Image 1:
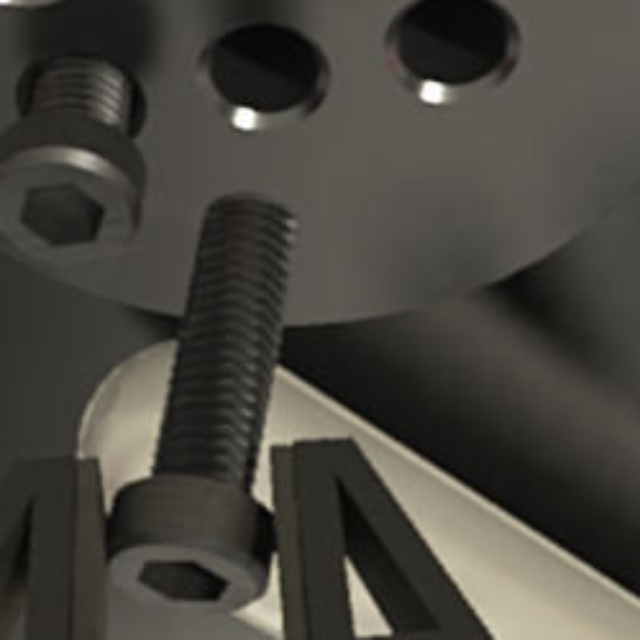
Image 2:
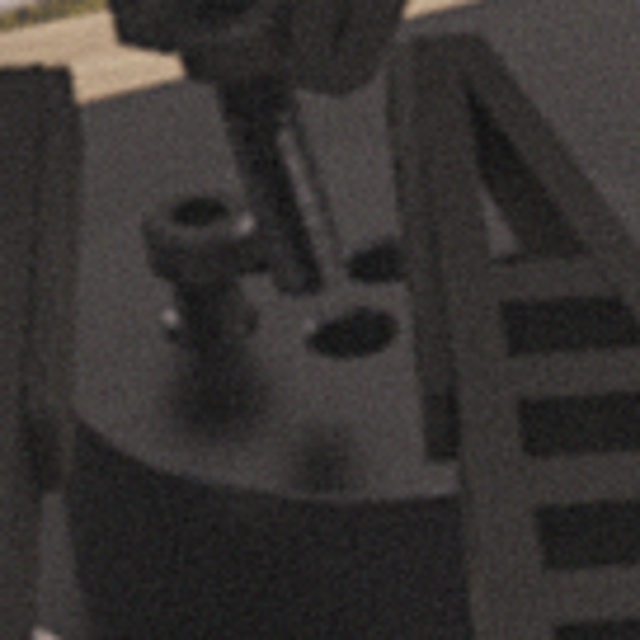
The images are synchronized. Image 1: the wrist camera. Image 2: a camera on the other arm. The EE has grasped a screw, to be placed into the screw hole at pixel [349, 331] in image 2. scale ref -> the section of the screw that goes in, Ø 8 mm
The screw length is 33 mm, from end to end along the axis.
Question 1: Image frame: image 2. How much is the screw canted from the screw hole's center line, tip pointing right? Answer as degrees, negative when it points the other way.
+10
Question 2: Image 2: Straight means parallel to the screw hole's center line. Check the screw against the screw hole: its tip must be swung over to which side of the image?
Left
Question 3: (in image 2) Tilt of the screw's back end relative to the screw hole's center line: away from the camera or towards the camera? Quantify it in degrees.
6° towards
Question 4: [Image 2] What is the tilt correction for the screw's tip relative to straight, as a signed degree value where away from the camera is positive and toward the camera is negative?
-6°
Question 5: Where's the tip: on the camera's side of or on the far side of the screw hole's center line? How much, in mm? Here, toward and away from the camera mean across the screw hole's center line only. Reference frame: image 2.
5.4 mm to the camera's side
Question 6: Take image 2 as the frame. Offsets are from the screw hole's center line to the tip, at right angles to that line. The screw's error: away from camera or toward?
Toward the camera.
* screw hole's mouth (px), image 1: (263, 76)
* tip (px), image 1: (251, 221)
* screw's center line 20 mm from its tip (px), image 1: (211, 431)
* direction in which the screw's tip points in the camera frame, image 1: [0.13, -0.86, 0.49]
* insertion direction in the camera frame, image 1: [0.03, -0.78, 0.63]
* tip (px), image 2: (310, 276)
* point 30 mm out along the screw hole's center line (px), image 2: (329, 75)
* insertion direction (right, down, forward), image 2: [0.06, 0.90, 0.43]
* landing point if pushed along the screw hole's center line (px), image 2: (318, 361)
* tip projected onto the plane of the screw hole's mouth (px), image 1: (258, 138)
